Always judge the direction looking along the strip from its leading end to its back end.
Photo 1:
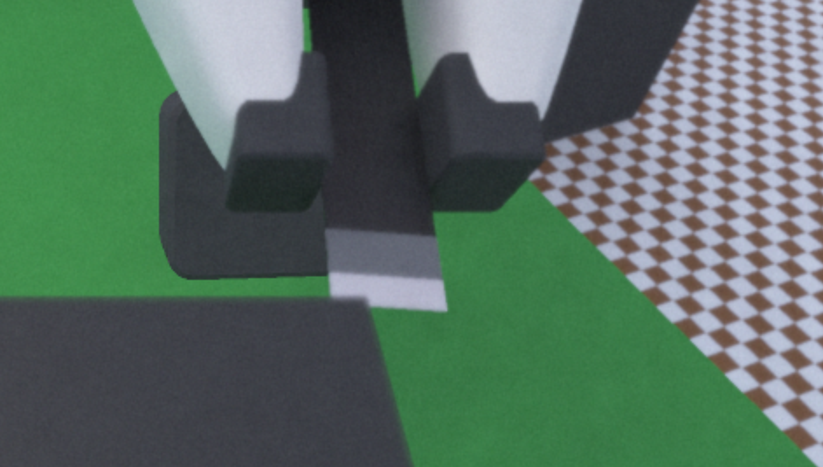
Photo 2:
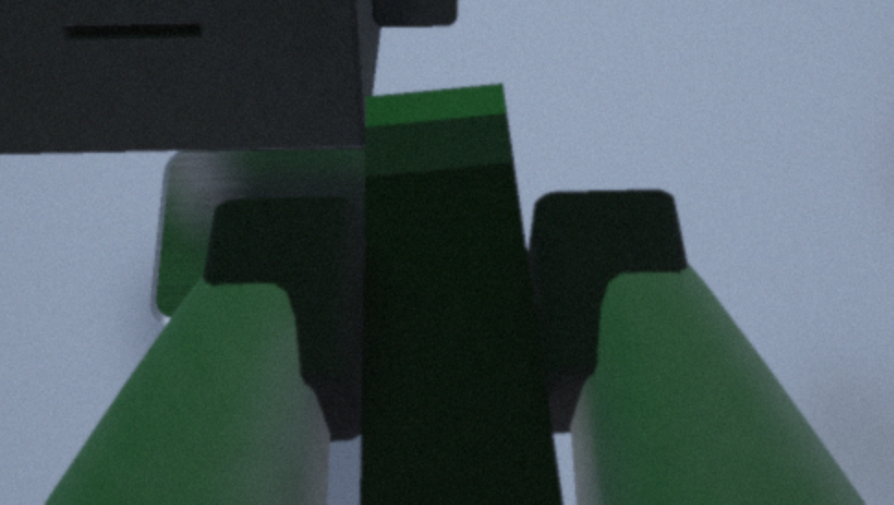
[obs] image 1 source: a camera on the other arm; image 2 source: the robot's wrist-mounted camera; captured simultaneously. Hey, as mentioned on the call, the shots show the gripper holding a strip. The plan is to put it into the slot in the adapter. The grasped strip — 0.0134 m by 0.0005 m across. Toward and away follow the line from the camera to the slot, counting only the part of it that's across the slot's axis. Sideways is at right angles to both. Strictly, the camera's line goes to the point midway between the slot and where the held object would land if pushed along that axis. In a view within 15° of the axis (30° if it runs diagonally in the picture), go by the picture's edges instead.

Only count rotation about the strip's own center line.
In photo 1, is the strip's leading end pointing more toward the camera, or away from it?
Toward
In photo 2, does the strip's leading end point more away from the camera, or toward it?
Away
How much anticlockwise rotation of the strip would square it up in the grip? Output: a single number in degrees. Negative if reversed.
3.9
